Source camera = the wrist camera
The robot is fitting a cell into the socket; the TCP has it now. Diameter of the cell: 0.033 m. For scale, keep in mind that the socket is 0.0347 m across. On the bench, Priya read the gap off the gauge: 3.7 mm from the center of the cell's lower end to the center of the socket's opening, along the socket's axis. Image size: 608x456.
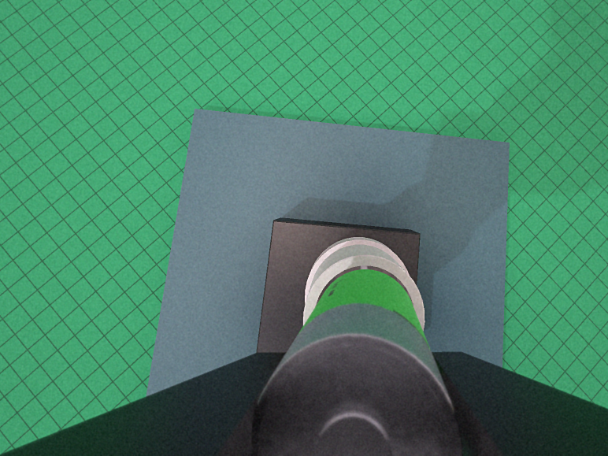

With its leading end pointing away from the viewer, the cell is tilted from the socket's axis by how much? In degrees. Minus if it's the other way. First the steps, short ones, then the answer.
Leading end at (365, 321)
50 mm back along its center line: (357, 409)
If it were straight, that would be at (388, 418)
The difference has a component of 17.3 px toward the viewer
At about 5.89 px/mm, that's 17.3 / 5.89 = 2.9 mm
Its rear end leans asin(2.9 / 50) = 3° that way, so its leading end points away from the viewer
Final answer: +3

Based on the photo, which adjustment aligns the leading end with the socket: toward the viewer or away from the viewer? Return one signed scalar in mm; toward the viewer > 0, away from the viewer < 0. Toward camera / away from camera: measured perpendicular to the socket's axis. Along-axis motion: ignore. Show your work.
Leading end at (365, 321), socket at (364, 318)
Gap along the axis ≈ 3.7 mm
Pushed straight in, it lands at (364, 317)
Its miss has a component of 0.9 px toward the viewer
Scale that way ≈ 3.07 px/mm
Offset = 0.9 / 3.07 = 0.3 mm
Final answer: -0.3

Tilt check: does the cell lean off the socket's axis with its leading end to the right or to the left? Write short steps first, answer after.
Leading end at (365, 321)
50 mm back along its center line: (357, 409)
If it were straight, that would be at (388, 418)
The difference has a component of 28.3 px to the left
At about 5.5 px/mm, that's 28.3 / 5.5 = 5.1 mm
Its rear end leans asin(5.1 / 50) = 6° that way, so its leading end points to the right
Final answer: Right
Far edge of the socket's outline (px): (377, 370)
